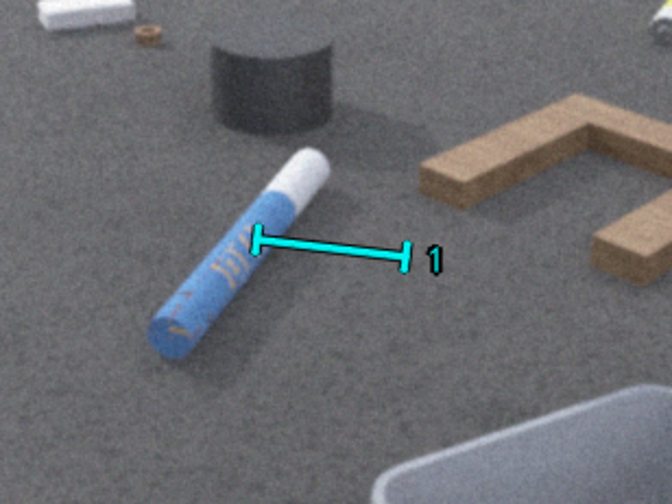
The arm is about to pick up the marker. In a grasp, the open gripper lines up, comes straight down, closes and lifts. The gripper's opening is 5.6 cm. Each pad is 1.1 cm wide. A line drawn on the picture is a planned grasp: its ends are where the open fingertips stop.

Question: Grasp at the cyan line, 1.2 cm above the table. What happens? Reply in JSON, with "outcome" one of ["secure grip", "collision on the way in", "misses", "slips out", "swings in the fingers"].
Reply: {"outcome": "collision on the way in"}
